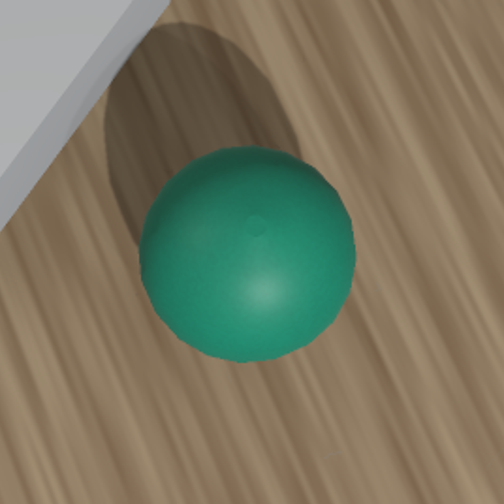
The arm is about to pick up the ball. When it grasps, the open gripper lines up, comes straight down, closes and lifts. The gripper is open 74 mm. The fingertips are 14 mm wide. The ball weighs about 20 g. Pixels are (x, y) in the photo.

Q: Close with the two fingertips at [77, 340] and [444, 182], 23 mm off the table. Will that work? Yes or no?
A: Yes
